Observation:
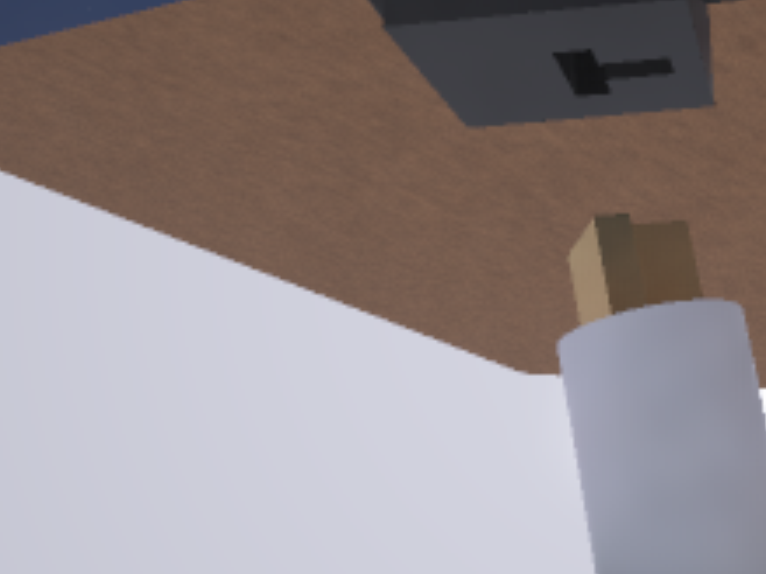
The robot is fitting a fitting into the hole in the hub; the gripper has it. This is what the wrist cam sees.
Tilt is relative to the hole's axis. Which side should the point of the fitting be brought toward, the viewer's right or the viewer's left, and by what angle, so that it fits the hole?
The viewer's right, 8°
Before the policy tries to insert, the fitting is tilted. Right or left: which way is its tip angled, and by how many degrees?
Left, 8 degrees
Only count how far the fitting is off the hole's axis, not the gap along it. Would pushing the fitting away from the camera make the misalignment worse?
Yes
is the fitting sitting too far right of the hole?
yes
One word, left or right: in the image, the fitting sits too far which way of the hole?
right
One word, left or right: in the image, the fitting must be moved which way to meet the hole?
left
